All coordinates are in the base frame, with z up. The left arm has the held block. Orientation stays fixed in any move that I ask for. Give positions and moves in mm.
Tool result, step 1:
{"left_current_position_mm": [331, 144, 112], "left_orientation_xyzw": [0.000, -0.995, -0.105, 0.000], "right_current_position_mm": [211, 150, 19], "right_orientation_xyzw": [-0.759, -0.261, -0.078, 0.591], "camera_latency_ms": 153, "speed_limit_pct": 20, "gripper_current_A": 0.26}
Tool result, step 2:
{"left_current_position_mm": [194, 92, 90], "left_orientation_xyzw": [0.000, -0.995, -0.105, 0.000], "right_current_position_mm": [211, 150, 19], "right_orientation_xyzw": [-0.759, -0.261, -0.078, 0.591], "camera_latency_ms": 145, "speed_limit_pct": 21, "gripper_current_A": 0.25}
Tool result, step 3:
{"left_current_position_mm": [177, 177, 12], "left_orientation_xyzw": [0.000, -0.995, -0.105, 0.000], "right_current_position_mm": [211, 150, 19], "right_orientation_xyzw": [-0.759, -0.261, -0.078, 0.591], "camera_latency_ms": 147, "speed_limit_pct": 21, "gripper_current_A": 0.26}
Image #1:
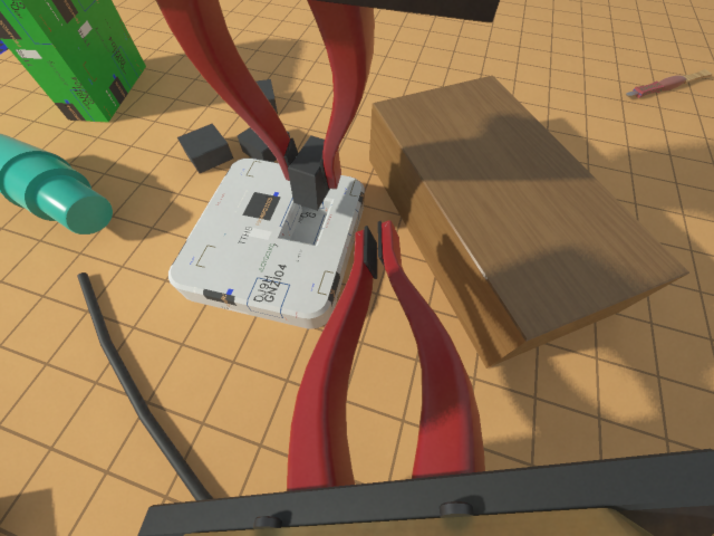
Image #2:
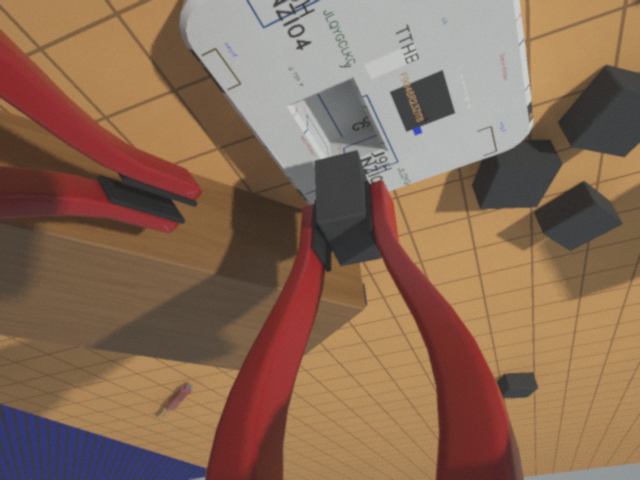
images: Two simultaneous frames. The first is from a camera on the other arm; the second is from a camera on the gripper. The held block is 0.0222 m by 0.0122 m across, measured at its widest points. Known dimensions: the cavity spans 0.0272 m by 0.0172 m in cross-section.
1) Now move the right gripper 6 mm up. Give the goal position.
[211, 150, 25]
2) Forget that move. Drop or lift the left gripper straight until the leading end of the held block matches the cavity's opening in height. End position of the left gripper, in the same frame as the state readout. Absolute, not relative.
[177, 177, 1]
